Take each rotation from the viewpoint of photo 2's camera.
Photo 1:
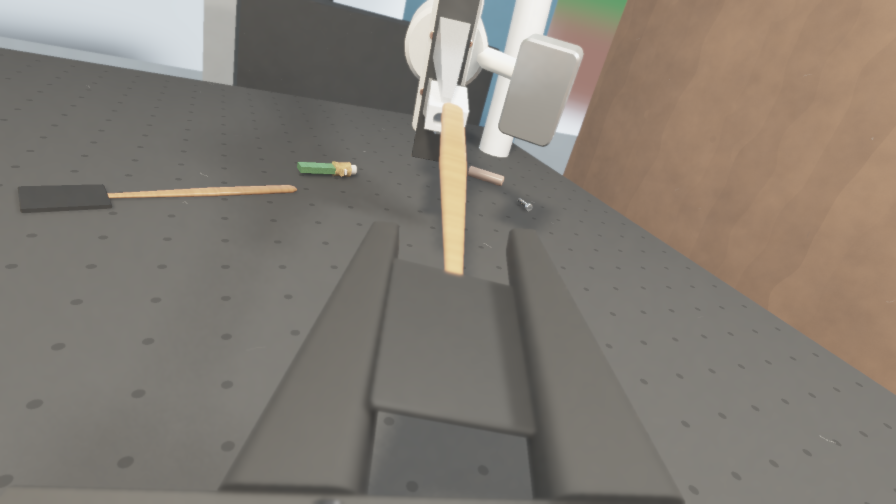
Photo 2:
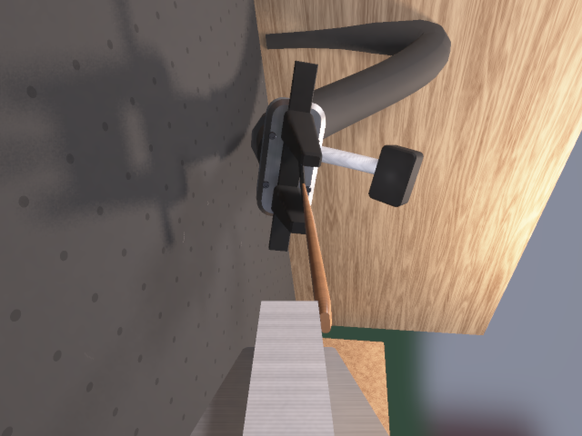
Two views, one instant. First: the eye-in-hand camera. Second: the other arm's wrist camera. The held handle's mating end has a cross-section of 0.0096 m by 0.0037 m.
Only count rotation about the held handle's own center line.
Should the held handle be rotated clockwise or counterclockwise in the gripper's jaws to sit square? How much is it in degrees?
14° clockwise
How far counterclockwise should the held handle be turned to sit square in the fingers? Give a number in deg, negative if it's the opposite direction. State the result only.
-14
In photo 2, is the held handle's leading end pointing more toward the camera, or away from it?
toward
